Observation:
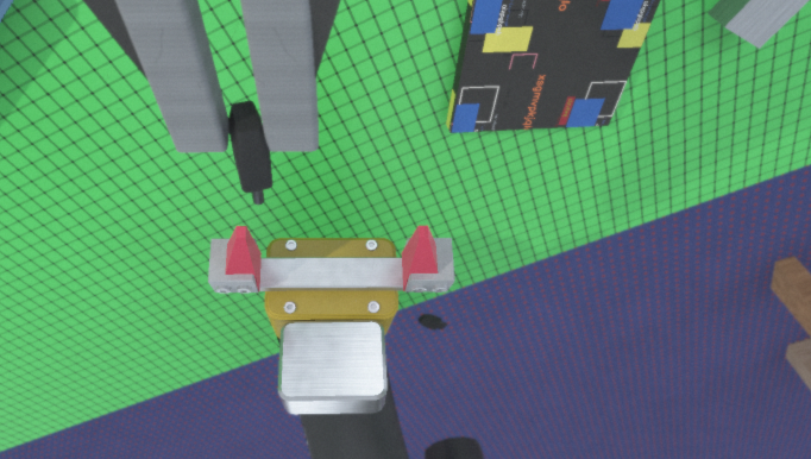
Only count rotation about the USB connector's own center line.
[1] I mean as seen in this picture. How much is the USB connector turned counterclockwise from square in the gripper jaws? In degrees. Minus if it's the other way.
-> 15
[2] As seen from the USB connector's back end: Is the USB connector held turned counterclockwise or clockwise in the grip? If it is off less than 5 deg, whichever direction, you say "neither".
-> Counterclockwise
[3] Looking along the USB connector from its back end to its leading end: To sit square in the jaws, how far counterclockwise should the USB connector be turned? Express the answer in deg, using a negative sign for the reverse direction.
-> -15
